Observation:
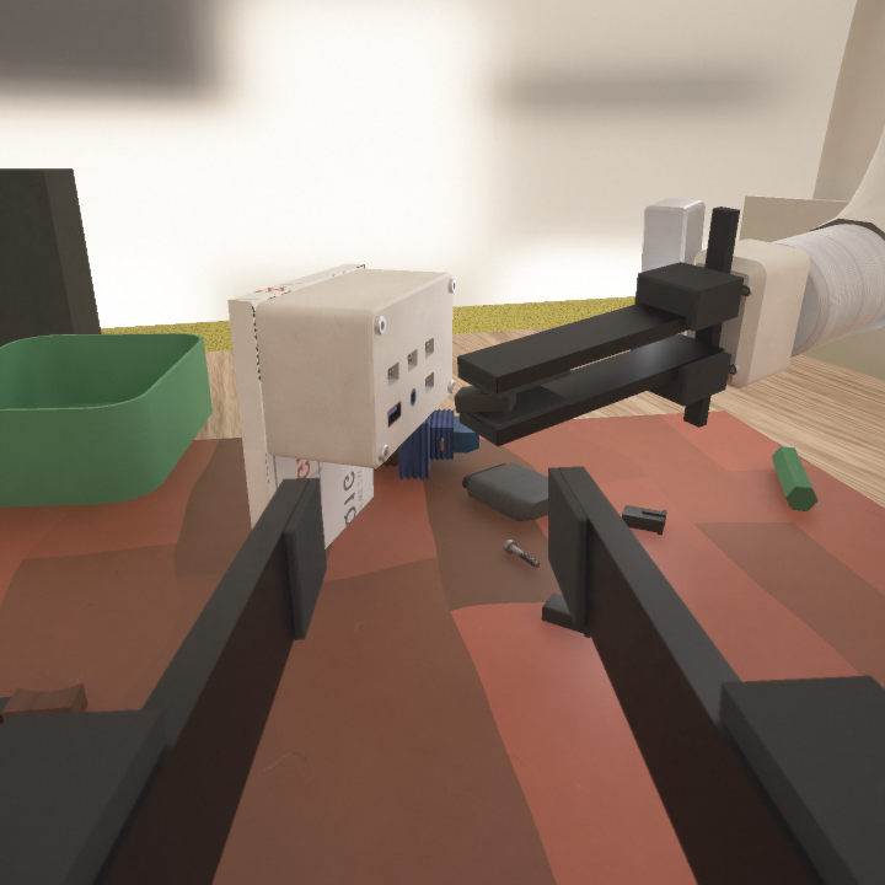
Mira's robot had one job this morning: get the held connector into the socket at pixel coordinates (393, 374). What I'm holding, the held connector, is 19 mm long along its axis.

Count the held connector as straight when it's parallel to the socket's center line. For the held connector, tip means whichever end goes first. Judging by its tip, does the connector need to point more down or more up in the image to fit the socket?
up
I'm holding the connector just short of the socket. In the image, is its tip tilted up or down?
Down
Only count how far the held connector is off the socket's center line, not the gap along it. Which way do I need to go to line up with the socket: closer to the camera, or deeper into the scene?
Closer to the camera.
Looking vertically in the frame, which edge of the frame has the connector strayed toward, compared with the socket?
The bottom edge
